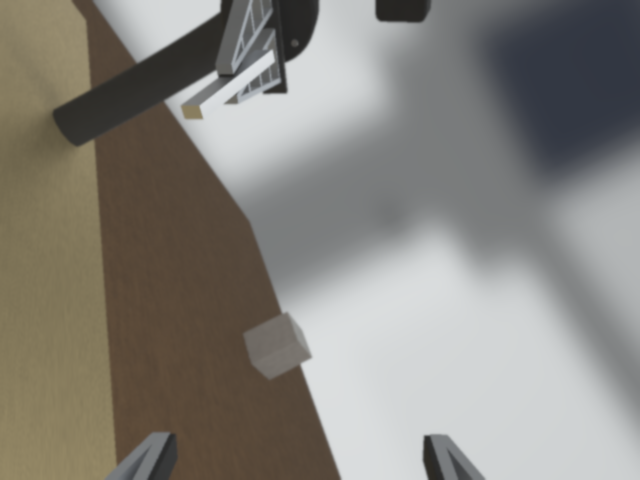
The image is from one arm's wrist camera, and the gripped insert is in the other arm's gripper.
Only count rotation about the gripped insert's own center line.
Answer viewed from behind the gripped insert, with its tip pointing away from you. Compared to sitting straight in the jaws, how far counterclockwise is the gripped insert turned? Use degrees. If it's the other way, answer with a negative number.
-4.7
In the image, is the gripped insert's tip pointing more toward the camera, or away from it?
Toward
